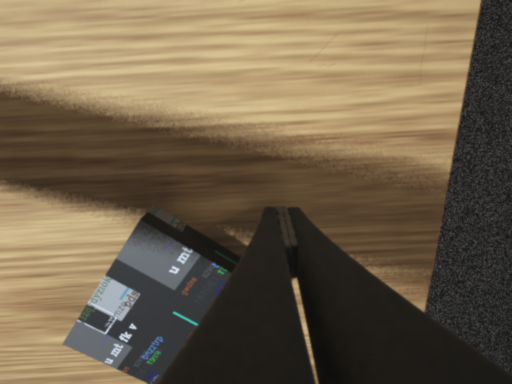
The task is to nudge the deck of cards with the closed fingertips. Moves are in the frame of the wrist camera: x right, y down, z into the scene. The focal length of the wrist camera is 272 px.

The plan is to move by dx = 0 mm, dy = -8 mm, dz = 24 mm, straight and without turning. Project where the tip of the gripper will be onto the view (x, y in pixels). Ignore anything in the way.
(277, 200)

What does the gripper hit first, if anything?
The table

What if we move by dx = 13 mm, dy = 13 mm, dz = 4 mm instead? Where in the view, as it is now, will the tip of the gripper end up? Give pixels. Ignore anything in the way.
(305, 244)

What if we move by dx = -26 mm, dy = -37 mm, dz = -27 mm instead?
(222, 132)

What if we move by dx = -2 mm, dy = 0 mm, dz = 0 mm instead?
(276, 219)
